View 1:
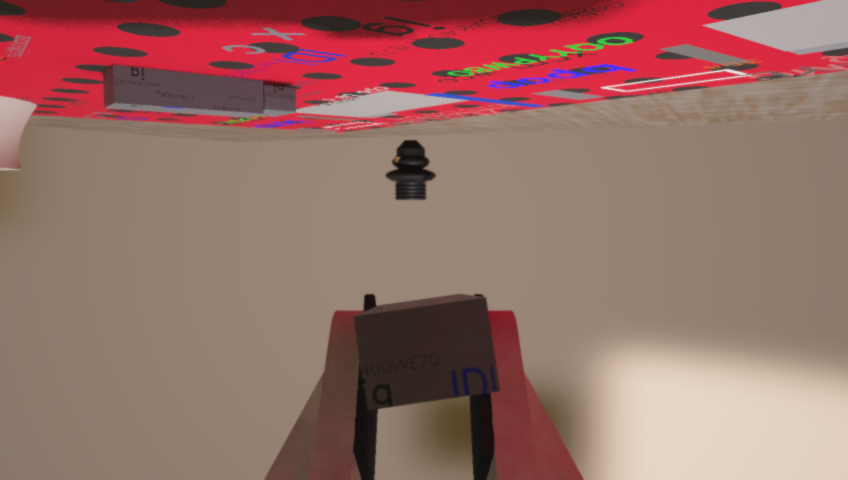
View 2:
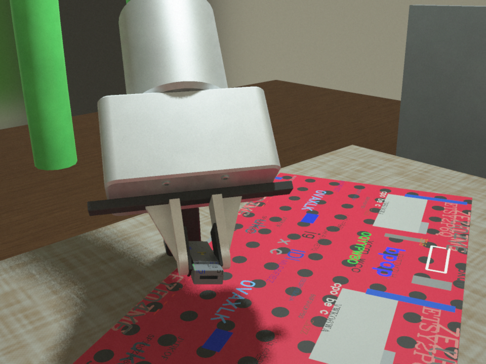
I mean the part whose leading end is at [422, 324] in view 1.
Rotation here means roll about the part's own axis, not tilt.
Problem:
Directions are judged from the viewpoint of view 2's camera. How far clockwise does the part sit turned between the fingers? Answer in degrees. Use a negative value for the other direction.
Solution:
+8
